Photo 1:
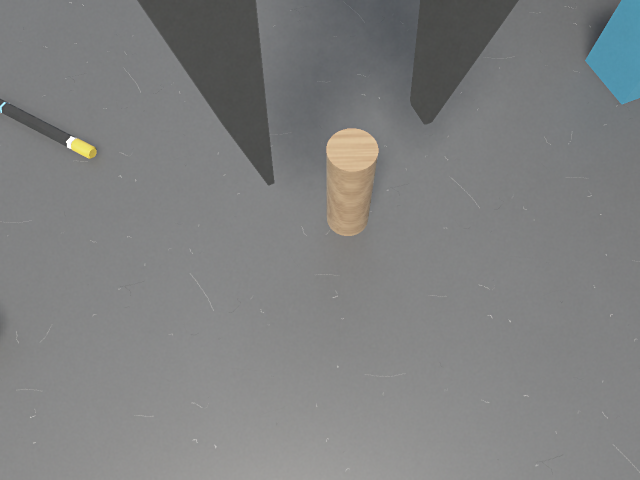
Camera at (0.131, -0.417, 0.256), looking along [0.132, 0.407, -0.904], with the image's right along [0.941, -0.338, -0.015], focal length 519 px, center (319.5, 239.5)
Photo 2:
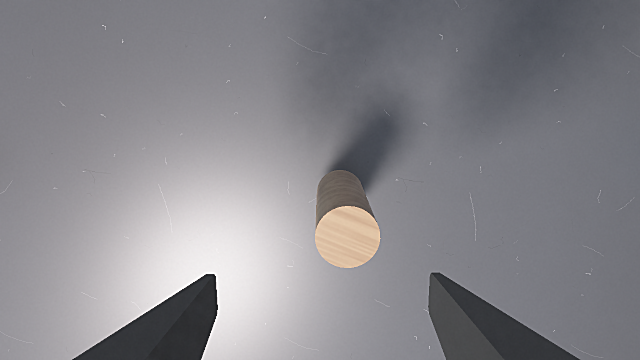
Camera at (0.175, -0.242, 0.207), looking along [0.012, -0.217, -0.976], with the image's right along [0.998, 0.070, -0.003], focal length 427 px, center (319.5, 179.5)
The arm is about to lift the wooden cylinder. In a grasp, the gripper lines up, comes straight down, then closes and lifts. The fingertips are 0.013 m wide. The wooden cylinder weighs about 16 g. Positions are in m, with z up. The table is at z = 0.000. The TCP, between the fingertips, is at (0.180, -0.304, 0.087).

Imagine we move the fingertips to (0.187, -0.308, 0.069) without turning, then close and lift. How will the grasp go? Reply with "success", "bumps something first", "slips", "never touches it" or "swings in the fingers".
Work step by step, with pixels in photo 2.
Open fingertips: (249, 279) and (436, 278)
Their height above the table: 0.069 m
Way in: clear.
Between the pads: nothing. They close 0.005 m short of it.
Answer: never touches it
